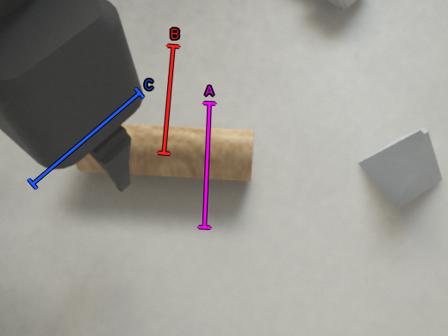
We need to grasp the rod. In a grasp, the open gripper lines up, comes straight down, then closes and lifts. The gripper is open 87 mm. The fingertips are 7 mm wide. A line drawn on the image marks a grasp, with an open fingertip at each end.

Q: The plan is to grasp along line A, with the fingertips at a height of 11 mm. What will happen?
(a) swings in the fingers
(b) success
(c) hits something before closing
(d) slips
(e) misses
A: b
